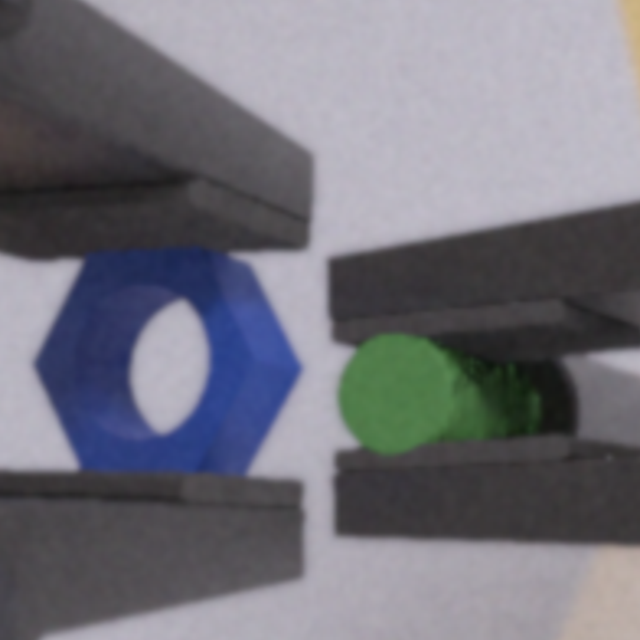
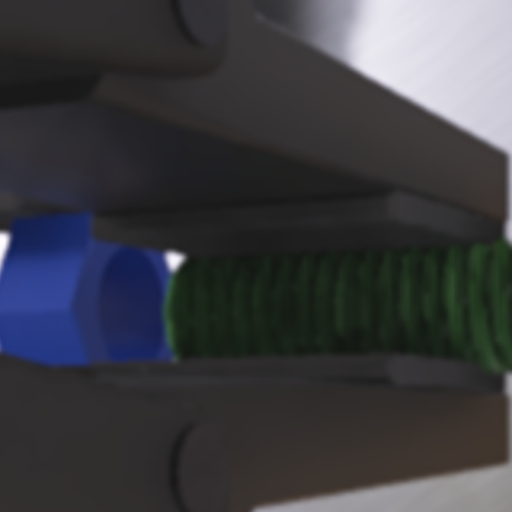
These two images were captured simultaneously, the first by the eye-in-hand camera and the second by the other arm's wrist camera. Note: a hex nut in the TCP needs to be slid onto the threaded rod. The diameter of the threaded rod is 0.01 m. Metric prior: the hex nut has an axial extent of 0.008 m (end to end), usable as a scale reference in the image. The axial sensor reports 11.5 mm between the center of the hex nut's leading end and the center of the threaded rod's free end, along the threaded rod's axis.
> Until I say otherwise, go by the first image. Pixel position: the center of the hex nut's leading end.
(195, 371)
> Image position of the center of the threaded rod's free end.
(392, 394)
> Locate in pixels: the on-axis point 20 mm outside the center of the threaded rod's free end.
(297, 374)
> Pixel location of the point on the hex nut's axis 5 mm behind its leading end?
(163, 365)
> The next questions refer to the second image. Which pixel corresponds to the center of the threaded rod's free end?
(193, 317)
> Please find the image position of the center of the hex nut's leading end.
(133, 311)
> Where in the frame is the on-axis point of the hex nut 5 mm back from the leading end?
(82, 313)
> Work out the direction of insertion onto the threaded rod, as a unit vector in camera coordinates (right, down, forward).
[0.93, -0.01, -0.37]
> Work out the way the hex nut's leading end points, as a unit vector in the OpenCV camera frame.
[0.91, 0.00, -0.41]
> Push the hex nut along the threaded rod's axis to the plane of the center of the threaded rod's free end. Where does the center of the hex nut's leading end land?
(257, 306)
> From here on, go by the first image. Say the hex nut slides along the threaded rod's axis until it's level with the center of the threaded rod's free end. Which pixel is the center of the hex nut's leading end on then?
(255, 382)
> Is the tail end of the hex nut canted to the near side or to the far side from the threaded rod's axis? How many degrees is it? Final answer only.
3° to the far side
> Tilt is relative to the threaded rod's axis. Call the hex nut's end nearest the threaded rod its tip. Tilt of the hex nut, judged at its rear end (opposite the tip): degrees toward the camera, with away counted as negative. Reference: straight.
-3°
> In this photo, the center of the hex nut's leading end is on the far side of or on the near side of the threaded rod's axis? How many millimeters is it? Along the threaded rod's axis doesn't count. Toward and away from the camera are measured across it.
11.8 mm to the far side
